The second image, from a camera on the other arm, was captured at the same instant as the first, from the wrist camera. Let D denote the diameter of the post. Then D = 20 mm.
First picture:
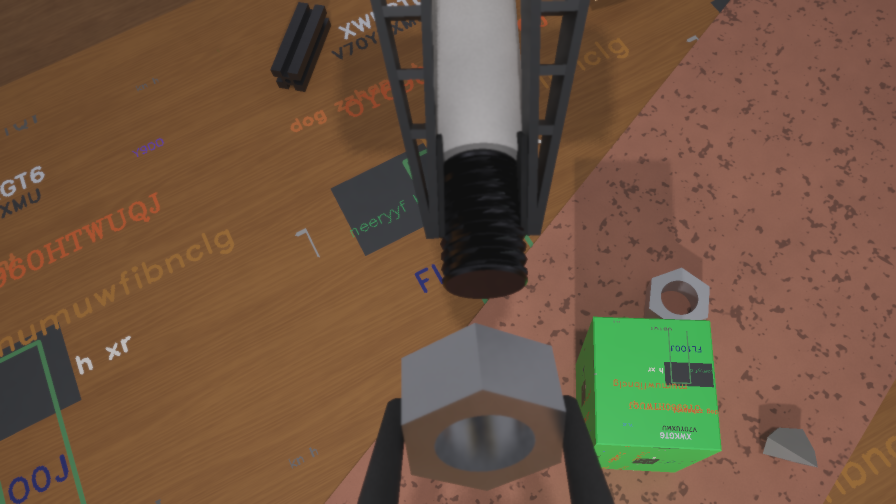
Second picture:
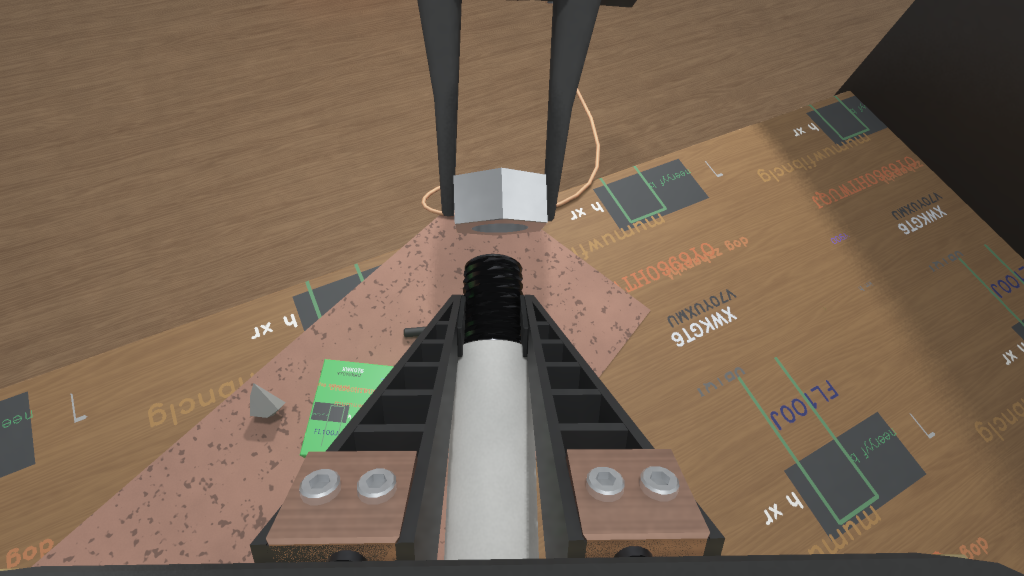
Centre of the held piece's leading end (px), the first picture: [477, 378]
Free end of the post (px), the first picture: [485, 285]
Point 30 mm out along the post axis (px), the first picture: [492, 420]
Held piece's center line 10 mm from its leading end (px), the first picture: [481, 415]
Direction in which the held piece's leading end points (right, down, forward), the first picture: [-0.05, -0.67, 0.74]
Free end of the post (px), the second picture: [493, 267]
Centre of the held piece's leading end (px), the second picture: [500, 228]
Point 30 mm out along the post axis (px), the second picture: [493, 195]
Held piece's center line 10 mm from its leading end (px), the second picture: [499, 201]
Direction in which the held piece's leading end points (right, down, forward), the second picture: [0.03, 1.00, -0.04]
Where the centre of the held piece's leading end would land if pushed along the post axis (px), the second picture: [500, 275]
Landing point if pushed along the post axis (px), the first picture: [473, 294]
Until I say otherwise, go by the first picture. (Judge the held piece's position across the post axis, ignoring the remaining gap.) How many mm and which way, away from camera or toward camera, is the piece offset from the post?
6 mm away from the camera.
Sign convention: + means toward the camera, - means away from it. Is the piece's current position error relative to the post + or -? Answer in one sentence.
The error is -.
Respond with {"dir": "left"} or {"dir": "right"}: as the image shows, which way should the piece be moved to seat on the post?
{"dir": "right"}
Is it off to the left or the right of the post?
left
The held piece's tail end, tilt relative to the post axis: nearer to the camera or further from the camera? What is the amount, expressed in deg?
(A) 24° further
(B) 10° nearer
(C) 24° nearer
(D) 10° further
C
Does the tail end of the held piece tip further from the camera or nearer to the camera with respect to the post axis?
Nearer
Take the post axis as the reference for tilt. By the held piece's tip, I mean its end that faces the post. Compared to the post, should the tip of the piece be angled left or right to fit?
Right.
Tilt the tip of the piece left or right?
Right
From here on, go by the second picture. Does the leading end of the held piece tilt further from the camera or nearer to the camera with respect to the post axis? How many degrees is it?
25° further
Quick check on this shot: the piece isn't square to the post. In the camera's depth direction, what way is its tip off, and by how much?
Away from the camera, 25°
